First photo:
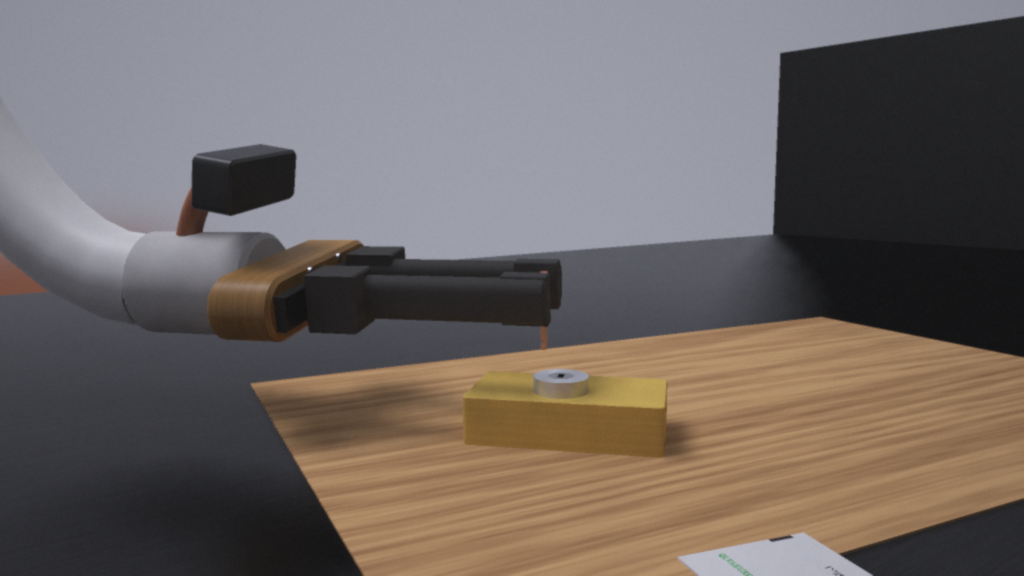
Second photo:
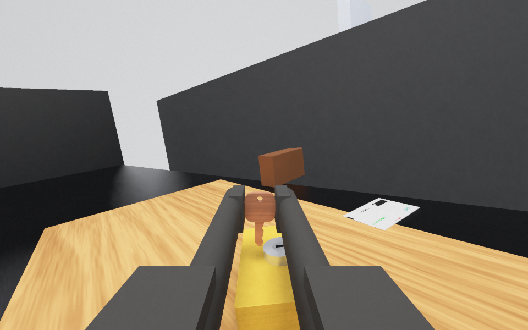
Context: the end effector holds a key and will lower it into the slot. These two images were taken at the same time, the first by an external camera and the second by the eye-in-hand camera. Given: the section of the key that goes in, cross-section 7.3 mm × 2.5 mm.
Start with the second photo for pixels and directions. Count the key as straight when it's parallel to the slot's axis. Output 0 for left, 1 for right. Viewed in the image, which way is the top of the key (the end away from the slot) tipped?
1
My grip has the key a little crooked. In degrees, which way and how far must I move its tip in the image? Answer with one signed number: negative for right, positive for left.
-7°
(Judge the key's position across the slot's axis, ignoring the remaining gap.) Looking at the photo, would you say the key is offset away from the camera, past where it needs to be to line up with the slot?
No
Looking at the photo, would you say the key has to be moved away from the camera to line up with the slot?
Yes
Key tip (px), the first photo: [543, 349]
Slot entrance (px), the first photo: [560, 375]
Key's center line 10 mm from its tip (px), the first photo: [543, 331]
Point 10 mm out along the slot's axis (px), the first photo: [561, 356]
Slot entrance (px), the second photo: [280, 246]
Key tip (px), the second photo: [259, 245]
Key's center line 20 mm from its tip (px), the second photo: [259, 219]
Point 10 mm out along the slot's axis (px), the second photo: [279, 234]
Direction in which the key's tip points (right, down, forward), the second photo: [0.00, 0.98, 0.17]
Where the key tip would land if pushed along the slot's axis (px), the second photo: [261, 256]
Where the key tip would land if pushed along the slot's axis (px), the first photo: [543, 367]
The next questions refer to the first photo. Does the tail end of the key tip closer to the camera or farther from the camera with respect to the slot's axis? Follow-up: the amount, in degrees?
6 deg closer
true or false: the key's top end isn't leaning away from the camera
true
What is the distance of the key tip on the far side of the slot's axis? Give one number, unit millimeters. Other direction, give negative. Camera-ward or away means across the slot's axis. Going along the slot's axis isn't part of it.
17.3
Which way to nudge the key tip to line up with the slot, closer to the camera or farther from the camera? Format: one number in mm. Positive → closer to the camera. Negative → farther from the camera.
17.3
